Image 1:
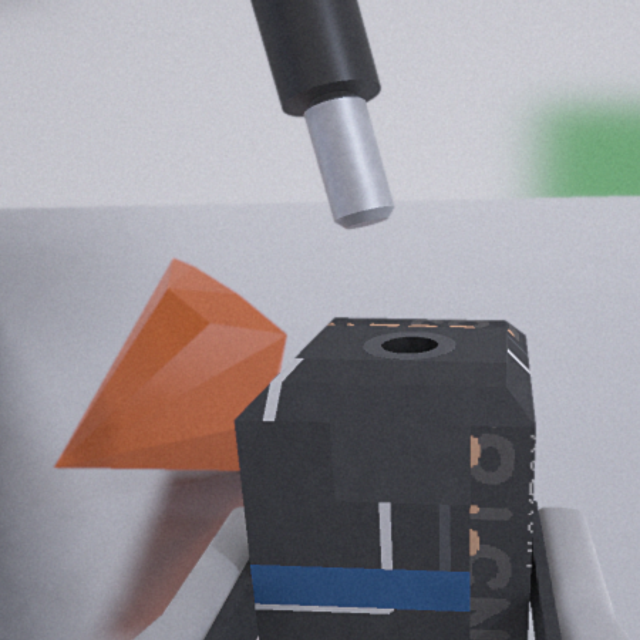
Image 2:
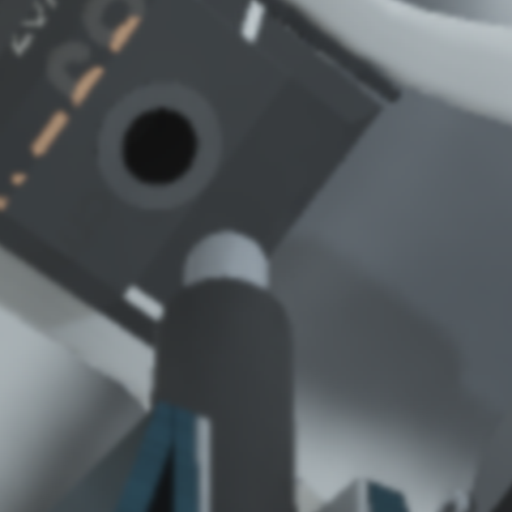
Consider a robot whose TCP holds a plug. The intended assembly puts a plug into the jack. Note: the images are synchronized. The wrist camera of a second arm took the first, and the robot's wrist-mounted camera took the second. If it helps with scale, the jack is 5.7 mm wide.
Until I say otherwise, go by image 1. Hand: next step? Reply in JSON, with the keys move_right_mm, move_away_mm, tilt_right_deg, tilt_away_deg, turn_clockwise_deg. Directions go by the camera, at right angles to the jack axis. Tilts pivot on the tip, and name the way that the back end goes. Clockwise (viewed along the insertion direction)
{"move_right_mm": 3.6, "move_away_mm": 3.4, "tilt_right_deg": 14, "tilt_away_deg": -13, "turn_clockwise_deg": 0}
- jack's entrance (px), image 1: (409, 345)
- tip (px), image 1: (367, 223)
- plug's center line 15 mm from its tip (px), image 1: (319, 53)
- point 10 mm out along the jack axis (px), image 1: (407, 245)
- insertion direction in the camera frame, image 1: [-0.01, 0.96, 0.30]
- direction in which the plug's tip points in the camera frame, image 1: [0.26, 0.96, 0.10]
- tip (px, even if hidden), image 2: (226, 265)
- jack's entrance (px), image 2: (159, 146)
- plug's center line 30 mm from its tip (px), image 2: (219, 492)
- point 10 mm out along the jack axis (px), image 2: (199, 187)
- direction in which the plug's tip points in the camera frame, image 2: [0.00, -0.57, 0.82]
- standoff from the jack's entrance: 12 mm
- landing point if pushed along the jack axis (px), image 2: (176, 210)
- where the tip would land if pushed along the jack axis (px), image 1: (372, 357)
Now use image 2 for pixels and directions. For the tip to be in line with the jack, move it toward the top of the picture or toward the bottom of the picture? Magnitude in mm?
up, 5 mm
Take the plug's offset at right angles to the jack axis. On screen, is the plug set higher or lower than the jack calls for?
lower
